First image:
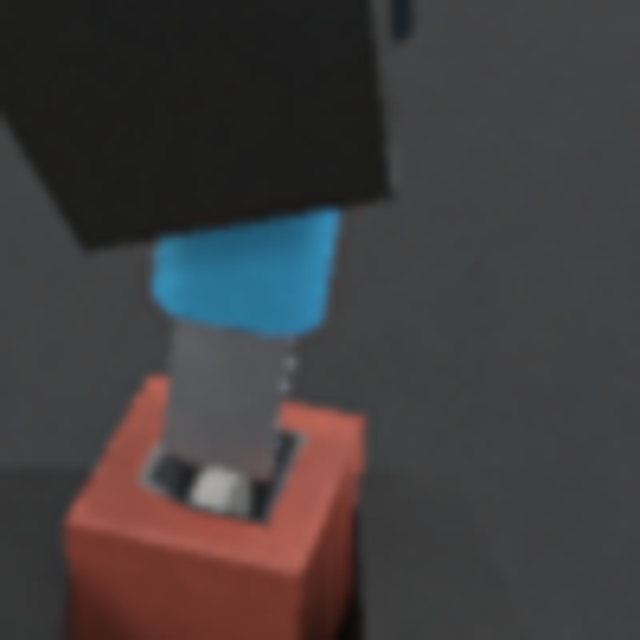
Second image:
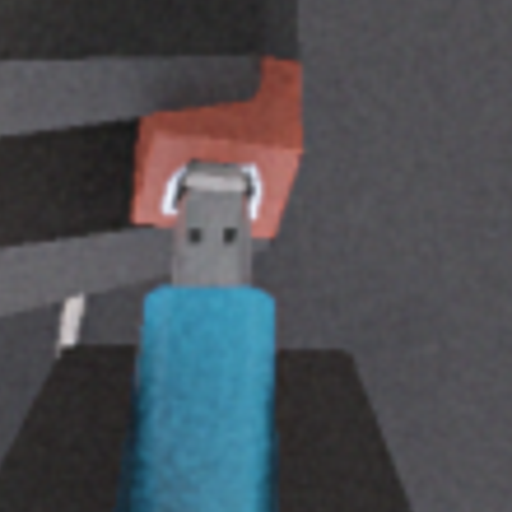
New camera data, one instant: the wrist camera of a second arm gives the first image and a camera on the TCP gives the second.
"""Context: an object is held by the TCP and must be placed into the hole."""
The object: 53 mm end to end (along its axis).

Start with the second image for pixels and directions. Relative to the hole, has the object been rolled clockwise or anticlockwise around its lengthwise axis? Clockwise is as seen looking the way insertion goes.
anticlockwise
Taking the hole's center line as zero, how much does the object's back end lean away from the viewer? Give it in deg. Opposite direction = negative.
6
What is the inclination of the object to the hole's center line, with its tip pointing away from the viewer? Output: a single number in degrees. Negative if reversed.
-6
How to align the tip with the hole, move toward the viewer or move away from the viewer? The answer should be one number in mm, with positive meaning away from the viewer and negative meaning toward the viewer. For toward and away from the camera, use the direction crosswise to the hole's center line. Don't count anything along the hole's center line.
0.0
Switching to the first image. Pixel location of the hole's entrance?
(220, 464)
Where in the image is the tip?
(221, 432)
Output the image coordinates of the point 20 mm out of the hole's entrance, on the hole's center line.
(228, 190)
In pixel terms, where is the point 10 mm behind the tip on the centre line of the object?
(240, 300)
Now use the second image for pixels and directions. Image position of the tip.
(214, 207)
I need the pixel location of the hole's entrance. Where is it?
(215, 189)
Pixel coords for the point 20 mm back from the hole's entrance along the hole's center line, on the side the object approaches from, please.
(210, 353)
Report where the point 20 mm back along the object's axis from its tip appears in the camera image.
(206, 386)
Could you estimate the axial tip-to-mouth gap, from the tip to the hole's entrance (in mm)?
2.4
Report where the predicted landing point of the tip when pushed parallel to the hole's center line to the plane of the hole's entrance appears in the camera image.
(214, 189)
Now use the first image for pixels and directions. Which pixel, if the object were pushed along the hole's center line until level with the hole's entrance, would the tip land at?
(220, 464)
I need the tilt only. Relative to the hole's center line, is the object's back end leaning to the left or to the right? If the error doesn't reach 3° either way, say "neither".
right
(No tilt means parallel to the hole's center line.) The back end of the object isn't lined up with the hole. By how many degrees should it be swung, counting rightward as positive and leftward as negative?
-5°
